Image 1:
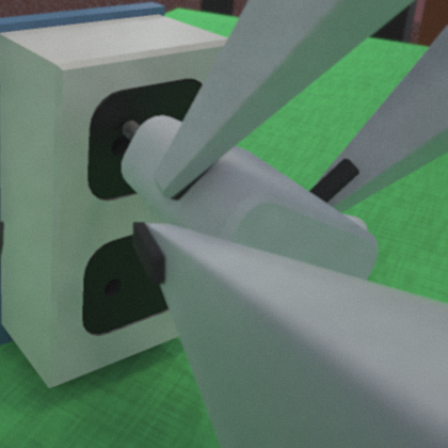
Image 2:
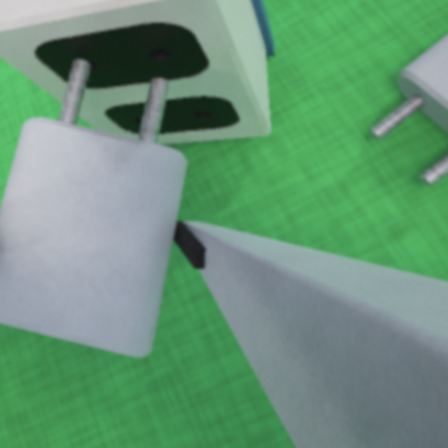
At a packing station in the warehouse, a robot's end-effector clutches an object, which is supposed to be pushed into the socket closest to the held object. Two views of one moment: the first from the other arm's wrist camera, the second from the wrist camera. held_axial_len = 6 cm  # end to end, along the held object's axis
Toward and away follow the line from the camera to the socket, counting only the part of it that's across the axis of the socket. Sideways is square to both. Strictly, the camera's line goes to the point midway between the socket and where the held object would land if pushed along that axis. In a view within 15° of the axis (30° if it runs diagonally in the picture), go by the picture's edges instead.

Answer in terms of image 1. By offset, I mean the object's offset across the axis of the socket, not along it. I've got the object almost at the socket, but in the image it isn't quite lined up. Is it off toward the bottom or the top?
top
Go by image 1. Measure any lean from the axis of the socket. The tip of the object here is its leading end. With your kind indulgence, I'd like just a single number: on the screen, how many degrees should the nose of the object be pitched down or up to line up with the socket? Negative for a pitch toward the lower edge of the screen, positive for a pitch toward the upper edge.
-5°
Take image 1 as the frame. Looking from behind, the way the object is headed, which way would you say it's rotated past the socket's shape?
Clockwise.
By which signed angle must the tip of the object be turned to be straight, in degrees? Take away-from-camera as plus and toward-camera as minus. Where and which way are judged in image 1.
-10°
